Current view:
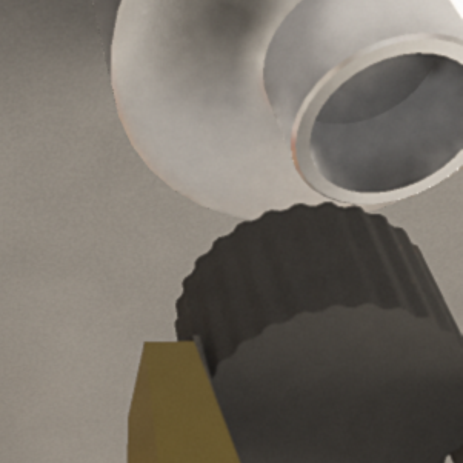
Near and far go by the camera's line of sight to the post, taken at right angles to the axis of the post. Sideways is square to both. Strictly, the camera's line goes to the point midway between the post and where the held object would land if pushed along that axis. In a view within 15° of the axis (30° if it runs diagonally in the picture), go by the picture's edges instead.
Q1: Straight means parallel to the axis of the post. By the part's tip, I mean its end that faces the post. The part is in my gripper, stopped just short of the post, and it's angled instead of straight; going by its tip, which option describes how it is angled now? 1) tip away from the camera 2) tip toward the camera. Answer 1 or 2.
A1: 1
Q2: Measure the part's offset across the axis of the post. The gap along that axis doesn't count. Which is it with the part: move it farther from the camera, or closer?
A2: Move it closer to the camera, 6.7 mm.
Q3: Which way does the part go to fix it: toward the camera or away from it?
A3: Toward the camera, 6.7 mm.
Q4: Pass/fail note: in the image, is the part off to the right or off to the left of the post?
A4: Off to the left
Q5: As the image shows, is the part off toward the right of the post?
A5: No
